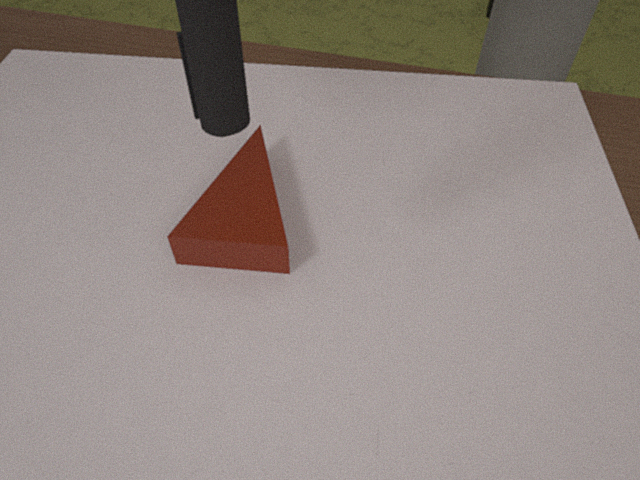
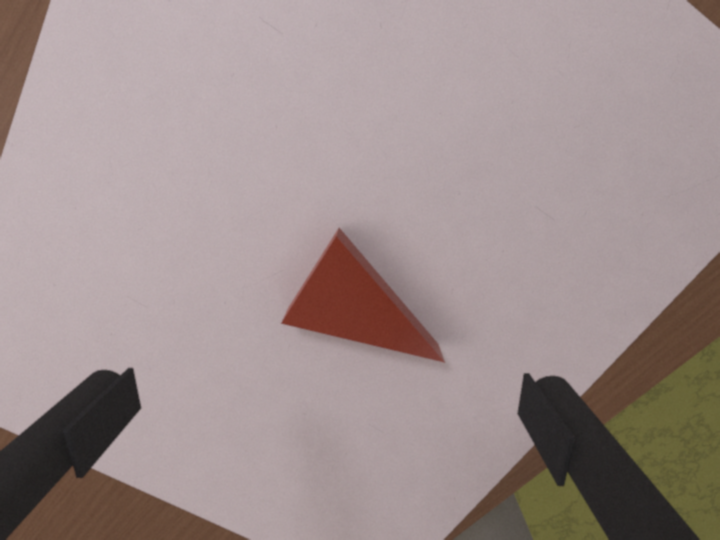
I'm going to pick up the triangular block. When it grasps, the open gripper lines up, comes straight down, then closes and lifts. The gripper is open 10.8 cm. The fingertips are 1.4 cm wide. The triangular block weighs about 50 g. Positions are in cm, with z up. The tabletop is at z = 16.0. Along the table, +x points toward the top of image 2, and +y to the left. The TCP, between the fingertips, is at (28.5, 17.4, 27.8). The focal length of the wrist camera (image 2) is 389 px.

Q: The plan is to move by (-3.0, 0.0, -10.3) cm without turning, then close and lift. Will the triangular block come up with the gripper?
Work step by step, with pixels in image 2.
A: Open fingertips: (250, 322) and (443, 324)
Their height above the table: 1.4 cm
Way in: clear.
The fingers overlap it by 0.7 cm from their tips.
Width at the pads: 7.2 cm
Once gripped, the pads press on it about 10° from head-on.
Weight: about 50 g
Center of mass: (355, 301), 1.2 cm horizontally from the middle of where it's gripped
The pads can hold that.
Answer: Yes
